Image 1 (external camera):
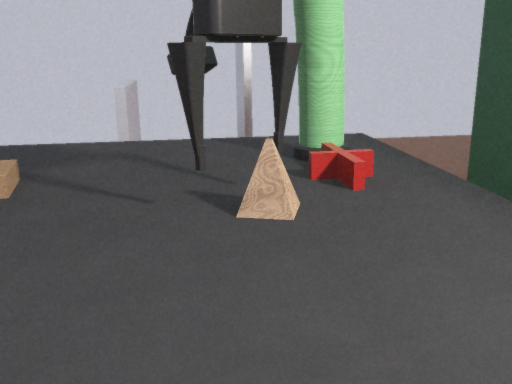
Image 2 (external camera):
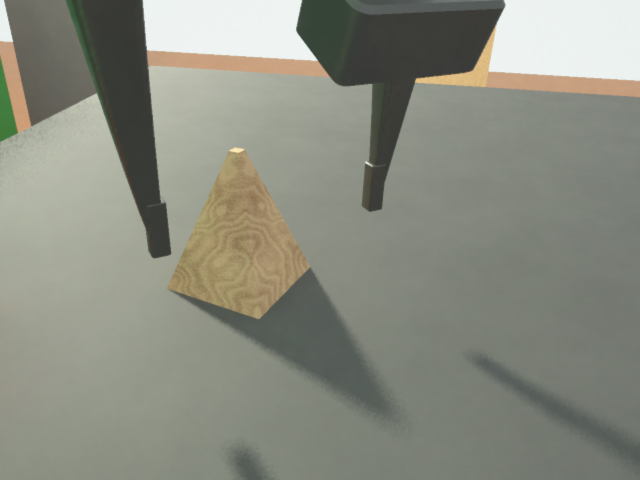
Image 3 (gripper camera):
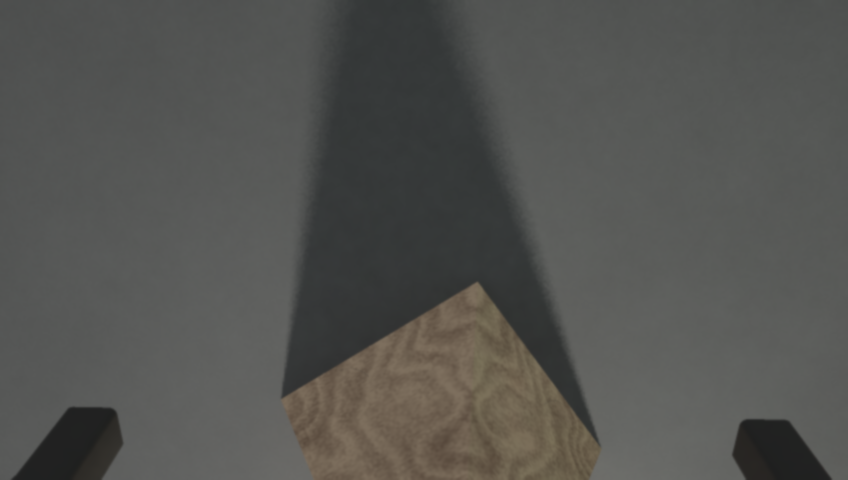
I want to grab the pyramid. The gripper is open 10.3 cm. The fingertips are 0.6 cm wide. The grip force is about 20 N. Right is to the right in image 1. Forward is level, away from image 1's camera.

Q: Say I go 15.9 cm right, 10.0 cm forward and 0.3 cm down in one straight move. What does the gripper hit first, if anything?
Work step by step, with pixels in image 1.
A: Path of the gripper's tip: (242, 161) to (369, 145)
Height above the table: 4.8 cm to 4.5 cm
Nothing is in the way.
Answer: Nothing
